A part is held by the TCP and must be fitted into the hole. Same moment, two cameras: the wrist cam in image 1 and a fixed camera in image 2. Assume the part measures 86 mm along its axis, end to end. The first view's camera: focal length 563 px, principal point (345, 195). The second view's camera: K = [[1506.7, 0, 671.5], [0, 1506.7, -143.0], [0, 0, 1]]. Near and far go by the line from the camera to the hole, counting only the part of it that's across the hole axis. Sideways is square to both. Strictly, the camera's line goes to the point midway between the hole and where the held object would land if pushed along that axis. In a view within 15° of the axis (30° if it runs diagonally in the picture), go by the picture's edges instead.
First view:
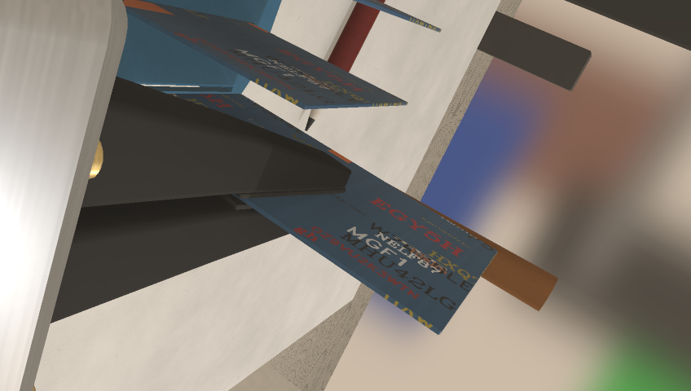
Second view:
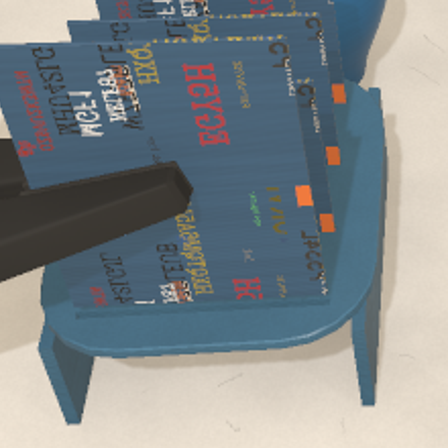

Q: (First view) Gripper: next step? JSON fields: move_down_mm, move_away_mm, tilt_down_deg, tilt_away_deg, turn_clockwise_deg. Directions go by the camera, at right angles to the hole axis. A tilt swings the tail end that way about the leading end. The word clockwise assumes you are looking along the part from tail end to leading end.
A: {"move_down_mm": -0.1, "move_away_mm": -0.2, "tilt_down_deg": -2, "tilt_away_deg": -1, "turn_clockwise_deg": 0}
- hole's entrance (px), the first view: (167, 88)
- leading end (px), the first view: (177, 94)
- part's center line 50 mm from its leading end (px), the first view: (336, 196)
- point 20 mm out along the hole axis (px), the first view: (226, 122)
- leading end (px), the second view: (202, 299)
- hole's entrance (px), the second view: (204, 308)
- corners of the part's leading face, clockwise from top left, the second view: (81, 303), (321, 291), (321, 295), (81, 307)
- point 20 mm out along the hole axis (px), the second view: (190, 254)
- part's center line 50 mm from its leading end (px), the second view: (165, 161)
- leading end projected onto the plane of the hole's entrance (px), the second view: (204, 309)
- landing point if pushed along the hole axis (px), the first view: (167, 88)
